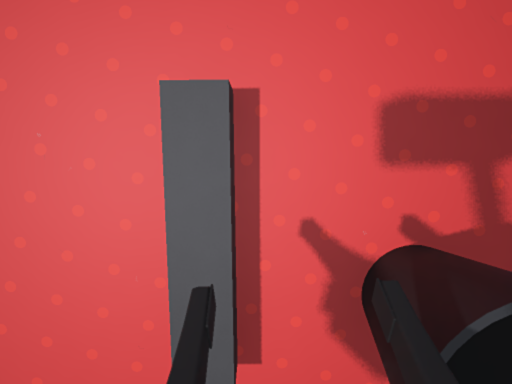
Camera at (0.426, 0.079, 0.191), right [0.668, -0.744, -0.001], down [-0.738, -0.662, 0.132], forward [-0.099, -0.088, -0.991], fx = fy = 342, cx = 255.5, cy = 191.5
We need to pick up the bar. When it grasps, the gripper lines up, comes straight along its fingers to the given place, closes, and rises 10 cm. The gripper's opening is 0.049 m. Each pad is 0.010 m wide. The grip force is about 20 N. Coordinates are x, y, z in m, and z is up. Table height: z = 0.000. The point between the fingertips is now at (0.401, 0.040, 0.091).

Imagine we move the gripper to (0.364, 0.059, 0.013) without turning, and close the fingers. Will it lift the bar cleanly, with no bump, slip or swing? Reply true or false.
true

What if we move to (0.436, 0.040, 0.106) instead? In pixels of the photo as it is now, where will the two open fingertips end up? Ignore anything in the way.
(298, 222) and (492, 215)

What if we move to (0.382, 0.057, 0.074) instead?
(150, 282) and (287, 277)

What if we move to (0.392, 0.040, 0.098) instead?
(191, 327) and (360, 321)
